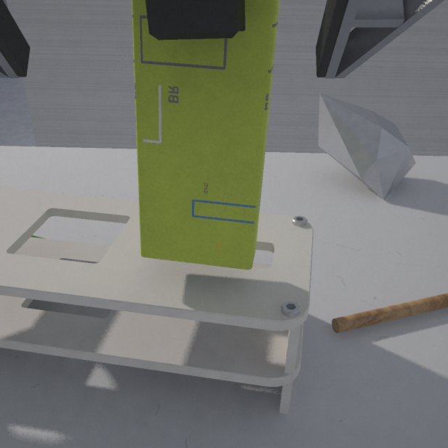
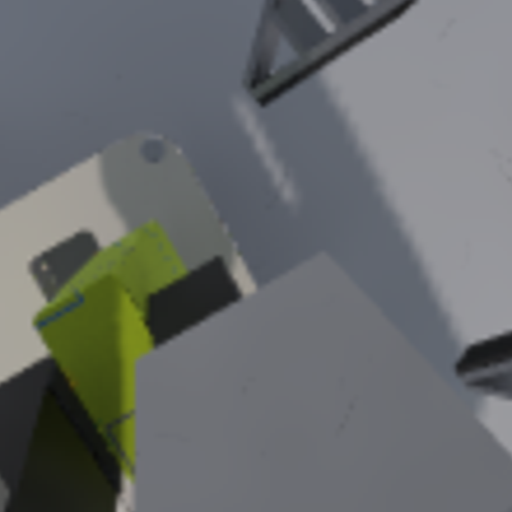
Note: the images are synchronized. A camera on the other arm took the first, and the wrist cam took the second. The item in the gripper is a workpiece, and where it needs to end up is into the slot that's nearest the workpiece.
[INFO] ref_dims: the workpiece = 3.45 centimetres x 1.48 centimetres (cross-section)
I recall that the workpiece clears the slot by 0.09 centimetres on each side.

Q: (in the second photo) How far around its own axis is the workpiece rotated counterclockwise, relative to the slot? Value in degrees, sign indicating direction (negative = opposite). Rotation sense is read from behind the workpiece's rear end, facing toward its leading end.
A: 1

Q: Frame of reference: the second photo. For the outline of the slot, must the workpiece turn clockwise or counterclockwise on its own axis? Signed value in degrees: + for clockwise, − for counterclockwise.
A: 1

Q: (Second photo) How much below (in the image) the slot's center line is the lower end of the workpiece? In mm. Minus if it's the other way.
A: -3.8

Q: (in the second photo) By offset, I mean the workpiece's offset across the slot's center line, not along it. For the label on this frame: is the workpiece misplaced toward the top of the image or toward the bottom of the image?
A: Top

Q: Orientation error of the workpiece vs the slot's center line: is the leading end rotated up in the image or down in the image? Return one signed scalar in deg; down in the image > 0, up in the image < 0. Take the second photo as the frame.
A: -1

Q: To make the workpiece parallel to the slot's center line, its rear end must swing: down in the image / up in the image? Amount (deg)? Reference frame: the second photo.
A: up, 1°

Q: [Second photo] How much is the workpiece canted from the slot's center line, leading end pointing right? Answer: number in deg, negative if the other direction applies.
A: 5

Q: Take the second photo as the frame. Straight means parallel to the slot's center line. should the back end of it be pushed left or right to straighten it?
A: right

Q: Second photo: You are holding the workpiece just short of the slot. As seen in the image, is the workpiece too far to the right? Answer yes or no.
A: Yes

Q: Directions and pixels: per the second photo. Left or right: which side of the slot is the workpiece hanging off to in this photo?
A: right
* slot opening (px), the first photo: [221, 249]
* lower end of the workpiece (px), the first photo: [199, 252]
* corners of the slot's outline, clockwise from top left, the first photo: [176, 232], [275, 243], [271, 269], [164, 256]
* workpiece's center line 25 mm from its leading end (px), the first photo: [201, 176]
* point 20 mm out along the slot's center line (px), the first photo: [222, 197]
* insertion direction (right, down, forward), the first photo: [-0.02, 0.82, 0.57]
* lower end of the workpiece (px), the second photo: [167, 303]
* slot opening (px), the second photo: [96, 314]
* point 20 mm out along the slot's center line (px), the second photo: [92, 330]
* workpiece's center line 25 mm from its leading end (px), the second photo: [158, 326]
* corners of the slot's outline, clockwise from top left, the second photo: [24, 262], [88, 226], [168, 366], [105, 401]
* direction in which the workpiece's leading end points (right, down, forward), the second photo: [0.10, -0.20, 0.98]
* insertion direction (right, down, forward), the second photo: [0.01, -0.17, 0.98]
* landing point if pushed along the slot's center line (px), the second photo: [166, 298]
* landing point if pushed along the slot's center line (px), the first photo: [199, 273]

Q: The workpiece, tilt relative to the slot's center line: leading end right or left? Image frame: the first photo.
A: left

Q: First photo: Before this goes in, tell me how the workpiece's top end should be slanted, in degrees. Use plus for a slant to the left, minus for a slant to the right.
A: +2°
